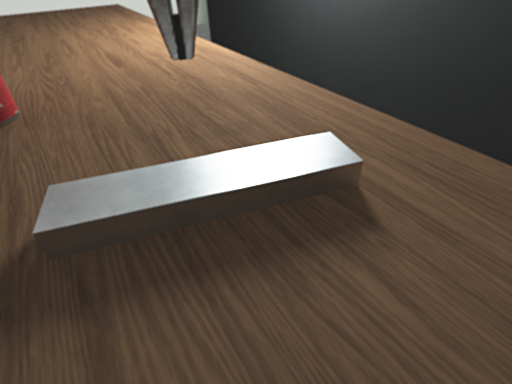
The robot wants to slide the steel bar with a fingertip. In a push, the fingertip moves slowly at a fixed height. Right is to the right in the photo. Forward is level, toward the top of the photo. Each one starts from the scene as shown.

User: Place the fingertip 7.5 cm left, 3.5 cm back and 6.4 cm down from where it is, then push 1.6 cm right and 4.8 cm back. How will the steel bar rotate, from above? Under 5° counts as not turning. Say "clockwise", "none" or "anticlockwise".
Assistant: anticlockwise

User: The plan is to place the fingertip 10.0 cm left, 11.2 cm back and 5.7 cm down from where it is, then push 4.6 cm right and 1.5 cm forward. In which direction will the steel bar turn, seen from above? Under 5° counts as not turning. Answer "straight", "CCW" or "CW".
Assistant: straight

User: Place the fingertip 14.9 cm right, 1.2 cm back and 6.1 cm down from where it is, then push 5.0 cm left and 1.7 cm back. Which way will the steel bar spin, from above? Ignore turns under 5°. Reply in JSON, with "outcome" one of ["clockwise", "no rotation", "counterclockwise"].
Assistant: {"outcome": "no rotation"}
